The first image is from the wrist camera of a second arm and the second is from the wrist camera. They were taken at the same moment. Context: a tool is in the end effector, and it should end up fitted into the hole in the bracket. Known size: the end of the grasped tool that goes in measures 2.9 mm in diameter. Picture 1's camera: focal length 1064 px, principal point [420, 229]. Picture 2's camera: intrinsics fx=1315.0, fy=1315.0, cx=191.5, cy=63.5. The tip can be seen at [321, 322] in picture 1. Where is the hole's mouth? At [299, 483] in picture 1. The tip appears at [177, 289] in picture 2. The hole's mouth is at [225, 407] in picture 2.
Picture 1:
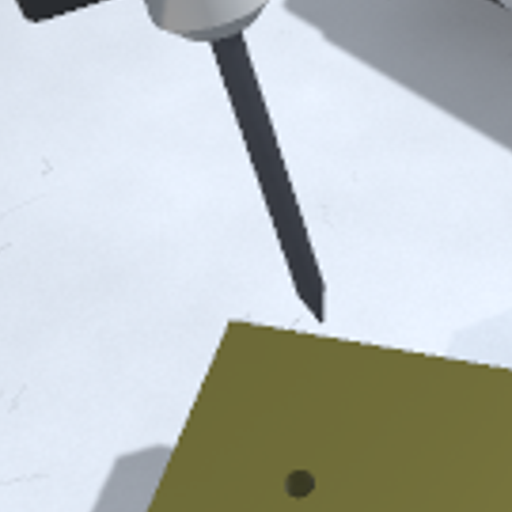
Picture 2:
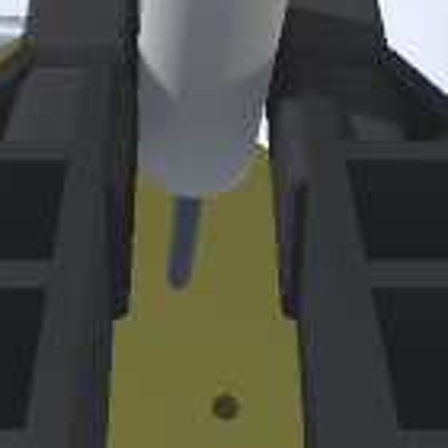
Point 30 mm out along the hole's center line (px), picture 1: [270, 334]
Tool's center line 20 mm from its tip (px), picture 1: [268, 164]
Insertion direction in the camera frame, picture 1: [0.01, 0.67, 0.74]
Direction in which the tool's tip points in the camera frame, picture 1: [0.19, 0.78, 0.59]
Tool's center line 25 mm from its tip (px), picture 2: [188, 197]
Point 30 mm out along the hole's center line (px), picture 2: [228, 269]
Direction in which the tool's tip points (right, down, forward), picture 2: [-0.06, 0.51, 0.86]
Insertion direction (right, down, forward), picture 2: [0.01, 0.71, 0.71]
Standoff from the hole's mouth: 27.2 mm
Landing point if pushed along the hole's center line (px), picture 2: [180, 412]
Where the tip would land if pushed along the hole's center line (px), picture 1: [340, 457]
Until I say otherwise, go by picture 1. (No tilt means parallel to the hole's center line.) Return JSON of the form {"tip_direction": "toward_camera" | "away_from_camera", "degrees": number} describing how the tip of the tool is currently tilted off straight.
{"tip_direction": "toward_camera", "degrees": 13}
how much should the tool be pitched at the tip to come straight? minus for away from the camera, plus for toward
-13°
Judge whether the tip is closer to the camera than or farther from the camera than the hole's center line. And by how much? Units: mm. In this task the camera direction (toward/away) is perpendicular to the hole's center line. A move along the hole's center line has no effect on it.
2.6 mm farther
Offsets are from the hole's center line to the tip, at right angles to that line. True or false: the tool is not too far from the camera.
False
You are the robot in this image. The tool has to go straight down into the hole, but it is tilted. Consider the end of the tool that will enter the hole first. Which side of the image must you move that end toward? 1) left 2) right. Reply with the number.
1
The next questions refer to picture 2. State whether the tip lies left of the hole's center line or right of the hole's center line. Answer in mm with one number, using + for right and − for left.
-5.9
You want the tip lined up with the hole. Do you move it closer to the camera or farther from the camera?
Farther
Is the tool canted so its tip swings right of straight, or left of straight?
Left
